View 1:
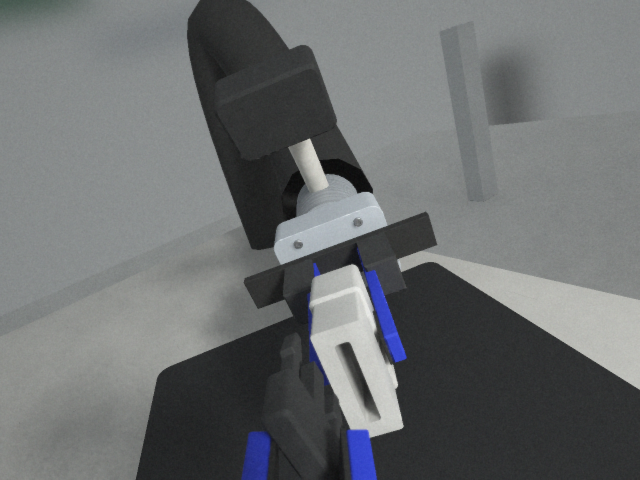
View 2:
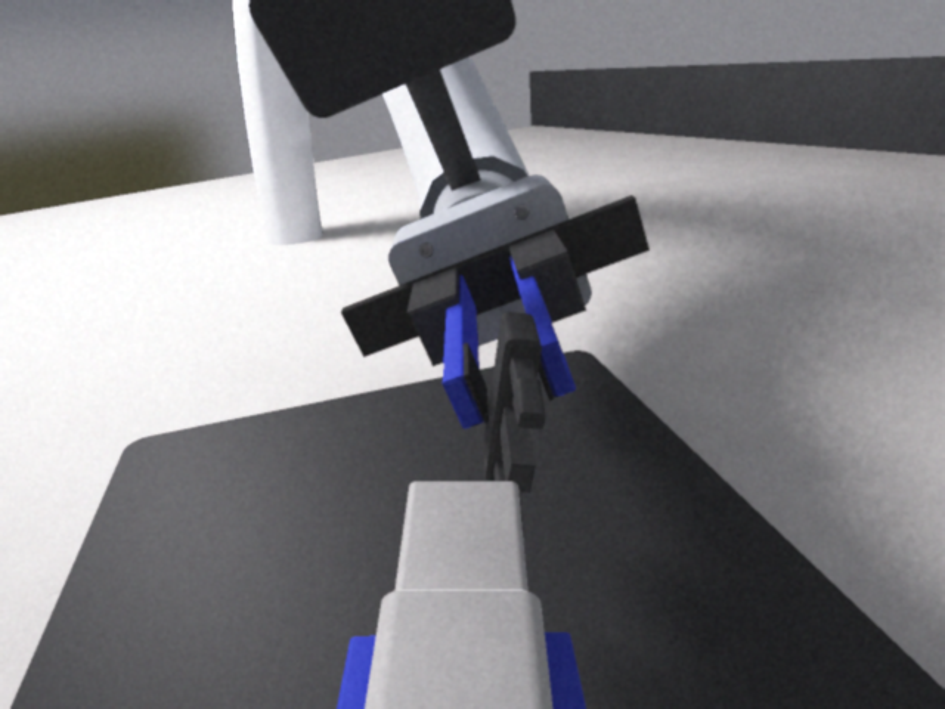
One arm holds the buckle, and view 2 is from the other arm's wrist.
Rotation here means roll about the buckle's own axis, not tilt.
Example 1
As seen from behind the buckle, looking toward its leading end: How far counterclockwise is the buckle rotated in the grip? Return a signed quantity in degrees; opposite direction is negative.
28
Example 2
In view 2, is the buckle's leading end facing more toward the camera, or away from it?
toward
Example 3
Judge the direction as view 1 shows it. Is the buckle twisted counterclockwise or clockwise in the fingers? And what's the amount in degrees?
counterclockwise, 28°
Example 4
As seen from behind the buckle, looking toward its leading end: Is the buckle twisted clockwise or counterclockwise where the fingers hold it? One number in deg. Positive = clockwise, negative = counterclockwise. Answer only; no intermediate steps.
-28
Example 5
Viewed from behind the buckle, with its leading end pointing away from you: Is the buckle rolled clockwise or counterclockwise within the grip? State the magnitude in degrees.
counterclockwise, 28°
